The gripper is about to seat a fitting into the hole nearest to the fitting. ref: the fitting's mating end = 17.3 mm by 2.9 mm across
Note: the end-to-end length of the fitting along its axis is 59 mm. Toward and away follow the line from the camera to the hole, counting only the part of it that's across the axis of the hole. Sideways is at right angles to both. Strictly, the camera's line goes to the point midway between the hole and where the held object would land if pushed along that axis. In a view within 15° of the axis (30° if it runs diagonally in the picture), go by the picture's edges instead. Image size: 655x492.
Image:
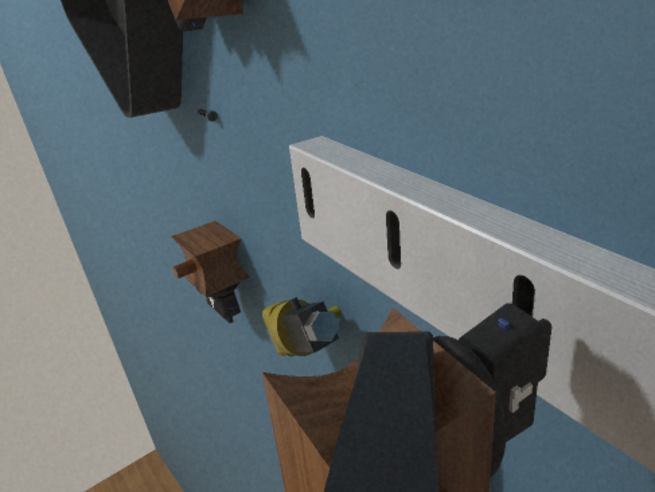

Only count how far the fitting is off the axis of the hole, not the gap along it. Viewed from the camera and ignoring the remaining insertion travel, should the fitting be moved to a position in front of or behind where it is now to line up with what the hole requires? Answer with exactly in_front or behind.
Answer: behind
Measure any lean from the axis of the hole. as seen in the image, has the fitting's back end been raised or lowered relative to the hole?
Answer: it's been raised.
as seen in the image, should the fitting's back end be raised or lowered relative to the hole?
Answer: it should be lowered.
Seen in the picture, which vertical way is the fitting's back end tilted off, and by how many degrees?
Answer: Up, 4.5°
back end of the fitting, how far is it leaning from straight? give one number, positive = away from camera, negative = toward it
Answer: +2.3°
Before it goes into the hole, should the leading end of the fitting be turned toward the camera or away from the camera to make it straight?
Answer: away
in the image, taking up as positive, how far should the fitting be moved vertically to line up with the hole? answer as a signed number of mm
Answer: +10 mm
